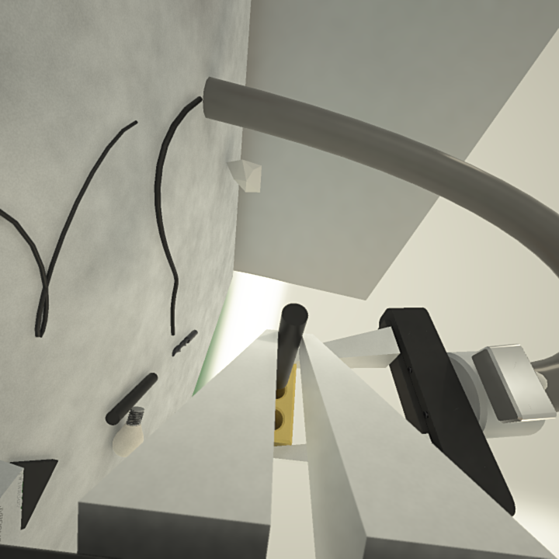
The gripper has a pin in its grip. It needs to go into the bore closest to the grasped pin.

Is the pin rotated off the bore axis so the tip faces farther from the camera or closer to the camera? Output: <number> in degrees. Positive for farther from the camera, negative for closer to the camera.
-3

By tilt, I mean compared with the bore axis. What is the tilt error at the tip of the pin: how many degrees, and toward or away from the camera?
3° toward the camera

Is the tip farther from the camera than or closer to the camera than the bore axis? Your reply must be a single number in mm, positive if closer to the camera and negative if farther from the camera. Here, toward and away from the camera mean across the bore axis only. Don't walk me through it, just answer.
1.6

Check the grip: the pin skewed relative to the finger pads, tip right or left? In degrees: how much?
left, 1°

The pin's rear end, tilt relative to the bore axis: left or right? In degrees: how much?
right, 1°

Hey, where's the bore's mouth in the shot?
[276, 388]

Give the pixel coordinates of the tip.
[278, 379]

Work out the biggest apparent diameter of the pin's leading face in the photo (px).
19 px

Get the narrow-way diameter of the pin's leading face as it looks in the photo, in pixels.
18 px

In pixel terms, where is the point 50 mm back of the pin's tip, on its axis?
[287, 345]

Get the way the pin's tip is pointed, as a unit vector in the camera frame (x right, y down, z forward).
[-0.09, 0.65, 0.76]

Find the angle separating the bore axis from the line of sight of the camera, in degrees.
17°

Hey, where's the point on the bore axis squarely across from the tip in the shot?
[278, 377]

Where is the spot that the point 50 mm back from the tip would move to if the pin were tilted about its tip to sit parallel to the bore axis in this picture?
[285, 348]

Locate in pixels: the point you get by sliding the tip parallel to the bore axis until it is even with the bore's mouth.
[276, 391]
